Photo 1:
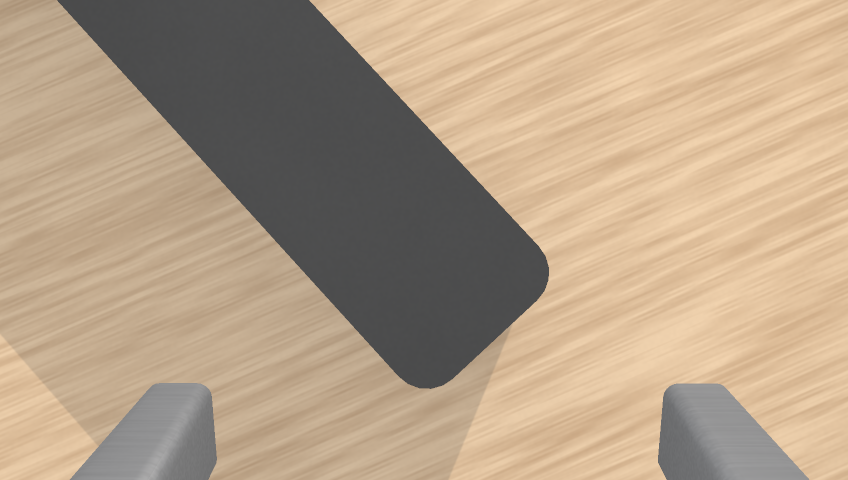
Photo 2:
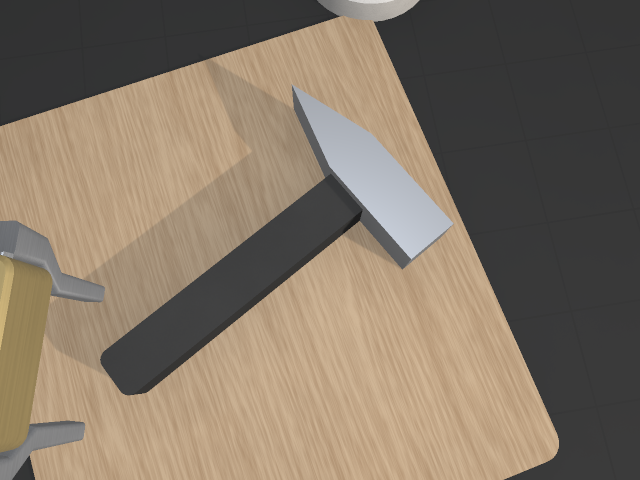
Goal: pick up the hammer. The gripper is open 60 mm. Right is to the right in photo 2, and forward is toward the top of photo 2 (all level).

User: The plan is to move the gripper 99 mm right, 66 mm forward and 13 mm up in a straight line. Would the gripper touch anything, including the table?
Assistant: No.
